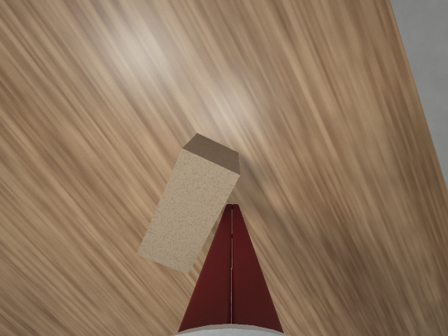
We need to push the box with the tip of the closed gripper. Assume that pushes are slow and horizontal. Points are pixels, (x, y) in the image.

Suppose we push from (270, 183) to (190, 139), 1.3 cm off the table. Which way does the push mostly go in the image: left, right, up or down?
left

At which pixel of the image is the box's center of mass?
(192, 197)

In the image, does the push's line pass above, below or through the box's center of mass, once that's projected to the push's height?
Above it

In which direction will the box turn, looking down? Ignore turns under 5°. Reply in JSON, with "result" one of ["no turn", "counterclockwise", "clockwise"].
{"result": "counterclockwise"}
